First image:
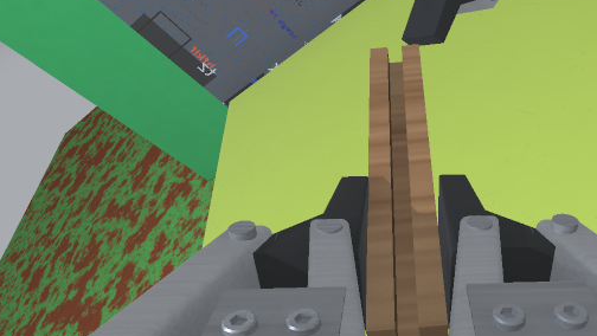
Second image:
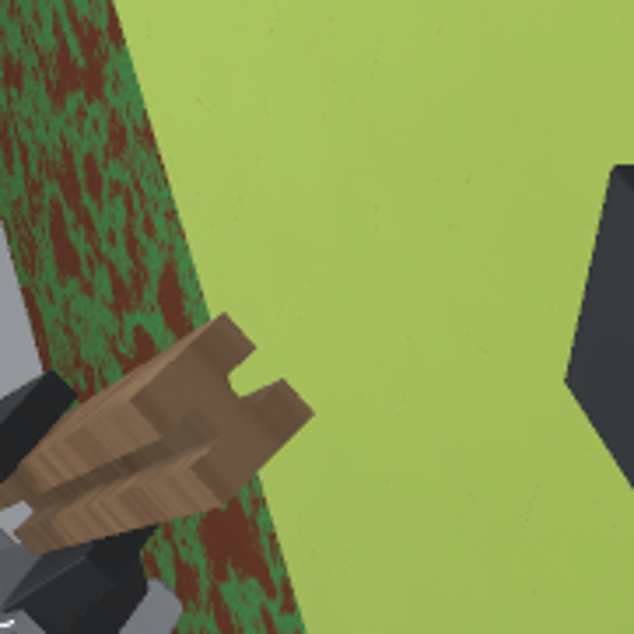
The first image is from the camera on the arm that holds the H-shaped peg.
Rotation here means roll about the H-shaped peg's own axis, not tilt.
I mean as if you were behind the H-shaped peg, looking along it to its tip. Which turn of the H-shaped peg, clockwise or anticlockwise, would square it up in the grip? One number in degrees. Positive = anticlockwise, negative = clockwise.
-4
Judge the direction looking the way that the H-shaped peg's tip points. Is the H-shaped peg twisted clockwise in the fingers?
No
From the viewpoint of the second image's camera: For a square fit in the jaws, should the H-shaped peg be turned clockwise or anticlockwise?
Anticlockwise
